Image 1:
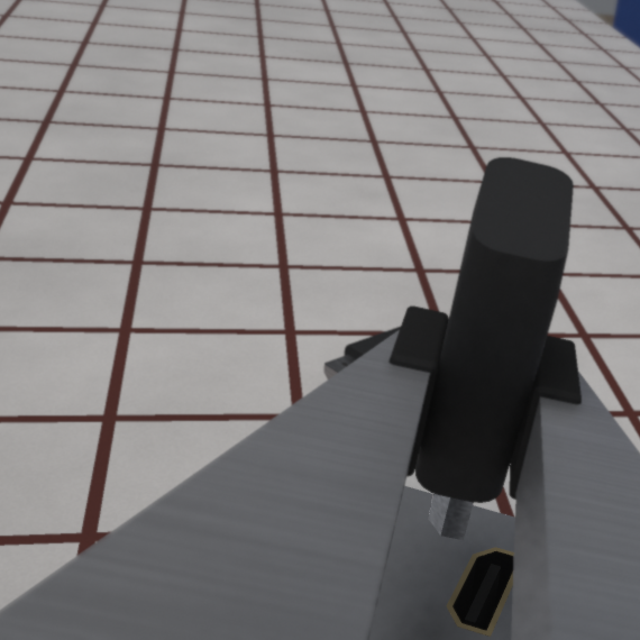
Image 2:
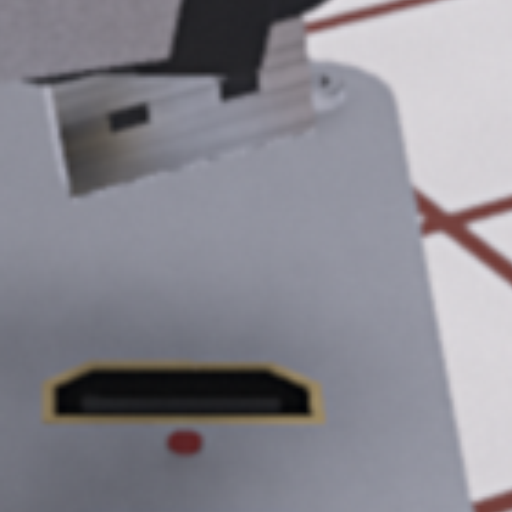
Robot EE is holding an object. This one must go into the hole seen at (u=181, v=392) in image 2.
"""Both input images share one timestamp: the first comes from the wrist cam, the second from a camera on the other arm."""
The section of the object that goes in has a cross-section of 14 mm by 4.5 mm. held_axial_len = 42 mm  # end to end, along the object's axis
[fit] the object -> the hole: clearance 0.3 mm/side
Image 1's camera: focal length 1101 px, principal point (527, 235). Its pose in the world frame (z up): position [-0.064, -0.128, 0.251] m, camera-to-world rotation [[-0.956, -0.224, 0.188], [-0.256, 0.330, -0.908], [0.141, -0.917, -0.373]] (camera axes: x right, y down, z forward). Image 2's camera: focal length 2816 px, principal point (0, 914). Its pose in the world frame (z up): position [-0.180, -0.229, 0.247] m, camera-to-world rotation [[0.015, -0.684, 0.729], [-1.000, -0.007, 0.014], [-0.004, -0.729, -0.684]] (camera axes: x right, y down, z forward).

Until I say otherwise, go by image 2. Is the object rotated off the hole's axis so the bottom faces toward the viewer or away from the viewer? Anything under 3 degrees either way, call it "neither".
Away

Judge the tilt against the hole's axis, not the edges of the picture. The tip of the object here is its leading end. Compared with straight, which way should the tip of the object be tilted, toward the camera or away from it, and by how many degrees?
Toward the camera, 7.7°

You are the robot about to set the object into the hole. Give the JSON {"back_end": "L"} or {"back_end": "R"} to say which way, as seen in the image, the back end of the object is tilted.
{"back_end": "L"}

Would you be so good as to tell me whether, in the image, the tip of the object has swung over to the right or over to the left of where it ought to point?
It has swung 9.1° over to the right.

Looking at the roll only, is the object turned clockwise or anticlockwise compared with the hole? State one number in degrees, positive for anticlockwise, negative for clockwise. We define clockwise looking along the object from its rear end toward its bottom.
12.7

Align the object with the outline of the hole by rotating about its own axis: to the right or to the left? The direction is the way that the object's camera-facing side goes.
Left

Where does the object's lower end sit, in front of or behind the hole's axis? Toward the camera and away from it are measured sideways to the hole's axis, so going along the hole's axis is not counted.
Behind

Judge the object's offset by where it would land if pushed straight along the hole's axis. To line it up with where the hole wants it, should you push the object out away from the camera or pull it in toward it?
Pull in
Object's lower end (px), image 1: (451, 493)
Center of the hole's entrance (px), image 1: (484, 586)
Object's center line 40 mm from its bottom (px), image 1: (521, 223)
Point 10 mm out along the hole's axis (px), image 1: (494, 521)
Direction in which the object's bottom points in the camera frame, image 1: [-0.21, 0.81, 0.54]
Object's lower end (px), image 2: (183, 145)
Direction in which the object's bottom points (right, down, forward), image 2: [0.17, 0.63, 0.76]
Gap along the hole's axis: 12.3 mm
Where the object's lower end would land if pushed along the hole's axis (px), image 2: (175, 338)
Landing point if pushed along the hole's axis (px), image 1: (440, 575)
